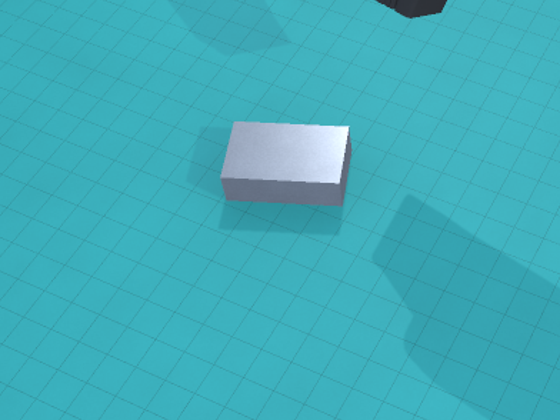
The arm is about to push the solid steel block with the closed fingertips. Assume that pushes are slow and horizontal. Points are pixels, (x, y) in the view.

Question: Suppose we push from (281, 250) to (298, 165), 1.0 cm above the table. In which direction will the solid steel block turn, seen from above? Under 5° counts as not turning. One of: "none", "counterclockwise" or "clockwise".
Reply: counterclockwise
